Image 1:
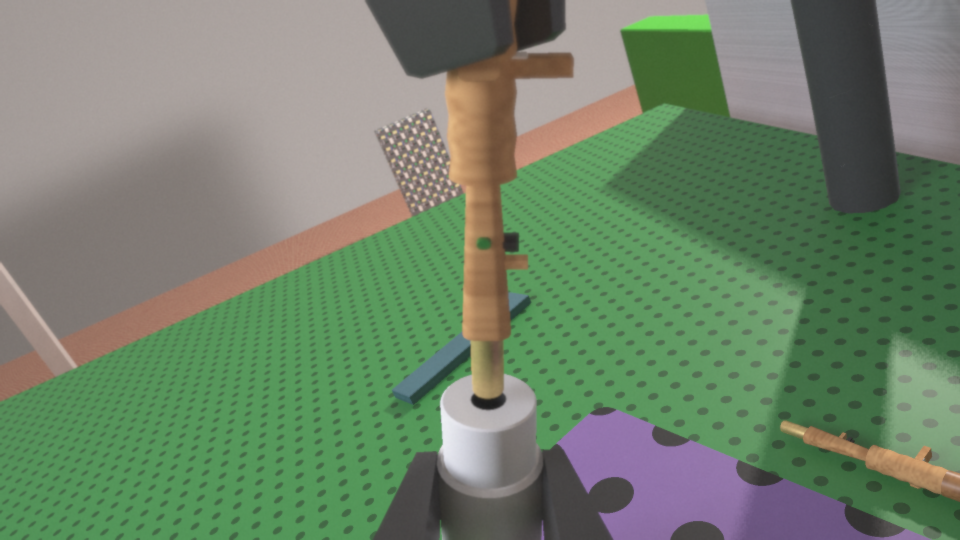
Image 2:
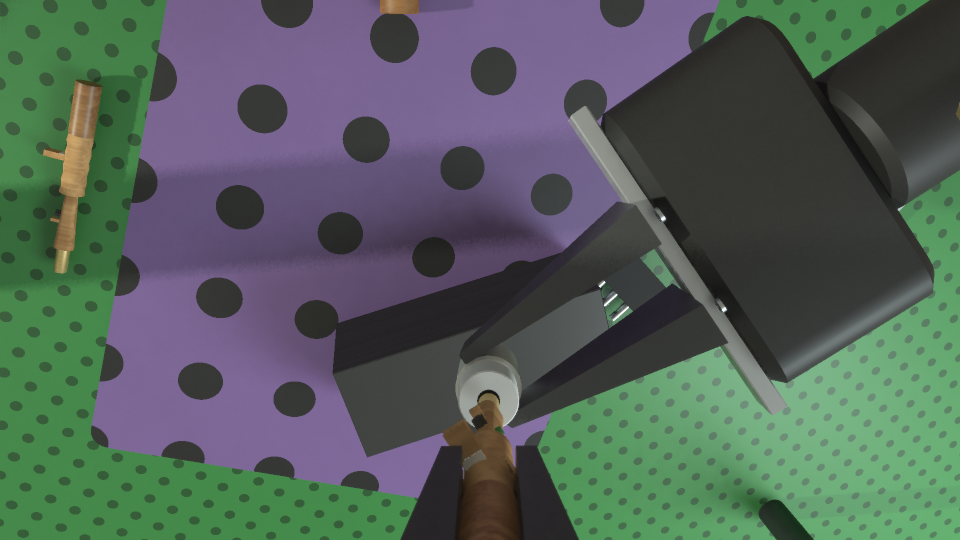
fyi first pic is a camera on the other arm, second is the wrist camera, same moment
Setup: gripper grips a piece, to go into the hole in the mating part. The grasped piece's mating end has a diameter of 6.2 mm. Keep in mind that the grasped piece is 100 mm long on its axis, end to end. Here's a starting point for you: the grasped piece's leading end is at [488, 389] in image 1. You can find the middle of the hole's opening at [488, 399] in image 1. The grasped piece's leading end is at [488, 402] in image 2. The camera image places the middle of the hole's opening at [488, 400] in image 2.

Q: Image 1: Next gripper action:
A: It's lined up and straight, so guide it straight in.
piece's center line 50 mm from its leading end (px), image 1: [482, 137]
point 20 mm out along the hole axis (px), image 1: [486, 310]
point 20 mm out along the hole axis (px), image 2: [488, 420]
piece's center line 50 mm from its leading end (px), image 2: [488, 462]
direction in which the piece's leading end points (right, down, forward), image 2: [0.01, -0.08, 1.00]
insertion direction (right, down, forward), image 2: [0.01, -0.08, 1.00]
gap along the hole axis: 2.4 mm
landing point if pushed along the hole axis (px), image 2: [488, 400]
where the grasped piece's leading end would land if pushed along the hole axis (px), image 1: [488, 399]
